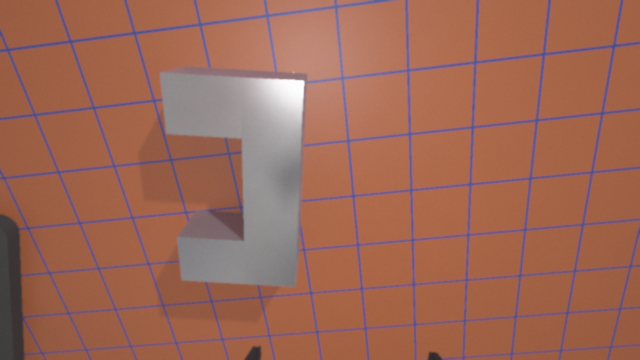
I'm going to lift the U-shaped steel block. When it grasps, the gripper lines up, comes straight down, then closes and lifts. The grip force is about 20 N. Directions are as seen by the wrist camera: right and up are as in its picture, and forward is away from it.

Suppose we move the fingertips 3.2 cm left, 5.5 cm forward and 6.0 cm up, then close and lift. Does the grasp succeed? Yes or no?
Yes
